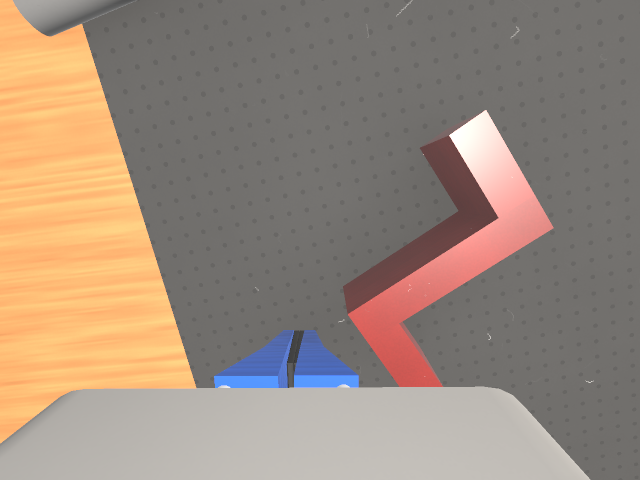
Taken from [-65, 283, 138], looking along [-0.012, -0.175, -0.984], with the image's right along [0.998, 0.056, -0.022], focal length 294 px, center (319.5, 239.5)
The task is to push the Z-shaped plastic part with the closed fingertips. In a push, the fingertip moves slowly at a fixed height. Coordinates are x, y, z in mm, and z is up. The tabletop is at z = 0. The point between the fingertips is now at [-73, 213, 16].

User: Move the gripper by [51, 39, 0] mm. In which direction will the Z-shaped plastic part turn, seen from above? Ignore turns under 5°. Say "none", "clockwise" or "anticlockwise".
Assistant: none
